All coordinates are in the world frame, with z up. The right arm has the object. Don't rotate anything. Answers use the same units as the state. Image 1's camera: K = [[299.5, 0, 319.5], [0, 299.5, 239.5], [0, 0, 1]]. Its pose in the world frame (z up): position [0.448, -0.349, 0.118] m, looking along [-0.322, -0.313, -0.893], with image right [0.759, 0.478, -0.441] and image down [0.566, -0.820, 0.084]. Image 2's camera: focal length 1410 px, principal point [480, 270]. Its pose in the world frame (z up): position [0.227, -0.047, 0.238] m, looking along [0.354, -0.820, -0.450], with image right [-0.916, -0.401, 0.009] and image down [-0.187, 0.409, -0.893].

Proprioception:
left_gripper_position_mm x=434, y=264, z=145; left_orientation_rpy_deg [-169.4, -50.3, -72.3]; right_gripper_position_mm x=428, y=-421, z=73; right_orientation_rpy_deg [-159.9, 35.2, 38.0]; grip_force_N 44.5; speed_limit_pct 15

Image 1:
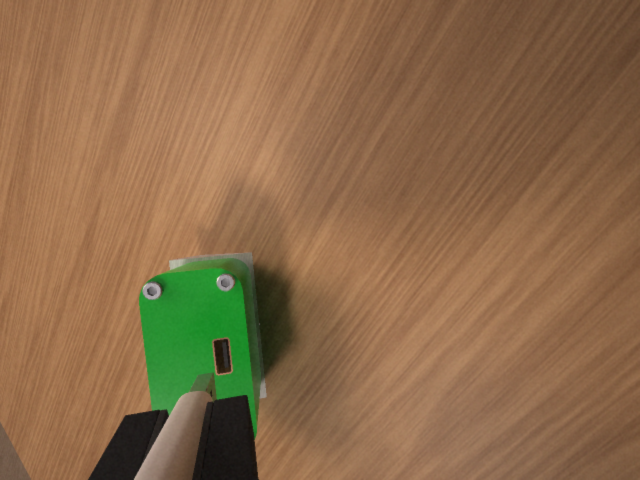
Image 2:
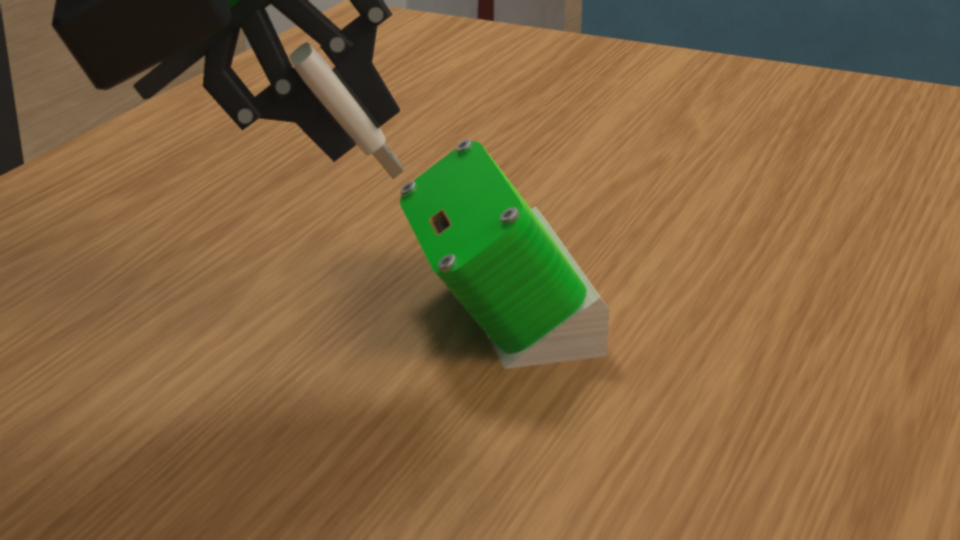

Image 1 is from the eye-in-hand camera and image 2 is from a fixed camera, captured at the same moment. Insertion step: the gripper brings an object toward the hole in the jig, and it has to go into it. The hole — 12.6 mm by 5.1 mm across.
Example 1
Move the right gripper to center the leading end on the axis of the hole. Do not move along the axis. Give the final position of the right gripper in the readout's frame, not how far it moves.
x=428, y=-421, z=73

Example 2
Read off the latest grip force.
44.5 N
